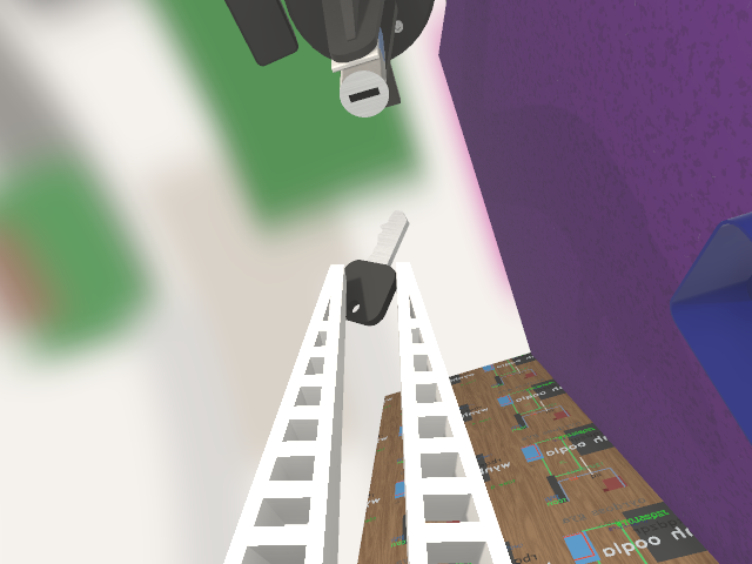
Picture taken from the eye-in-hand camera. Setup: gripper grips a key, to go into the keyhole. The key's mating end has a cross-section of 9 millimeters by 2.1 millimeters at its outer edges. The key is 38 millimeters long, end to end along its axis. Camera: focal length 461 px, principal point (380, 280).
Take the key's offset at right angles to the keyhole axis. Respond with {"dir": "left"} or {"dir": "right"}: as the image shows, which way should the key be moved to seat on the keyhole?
{"dir": "left"}
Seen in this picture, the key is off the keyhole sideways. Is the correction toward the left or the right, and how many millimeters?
Toward the left, 9.3 mm
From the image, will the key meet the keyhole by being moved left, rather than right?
Yes
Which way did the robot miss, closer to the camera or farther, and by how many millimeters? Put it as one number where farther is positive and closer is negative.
+27.0 mm
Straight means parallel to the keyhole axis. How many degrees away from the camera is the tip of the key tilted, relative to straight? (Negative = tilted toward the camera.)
-18.8°
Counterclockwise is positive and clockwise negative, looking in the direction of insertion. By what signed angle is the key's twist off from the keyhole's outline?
+7.5°
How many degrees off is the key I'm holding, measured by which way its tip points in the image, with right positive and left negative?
25.1°
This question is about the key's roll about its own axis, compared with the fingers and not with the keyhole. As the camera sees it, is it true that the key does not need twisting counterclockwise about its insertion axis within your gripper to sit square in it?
Yes
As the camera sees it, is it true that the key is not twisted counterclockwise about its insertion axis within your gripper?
No
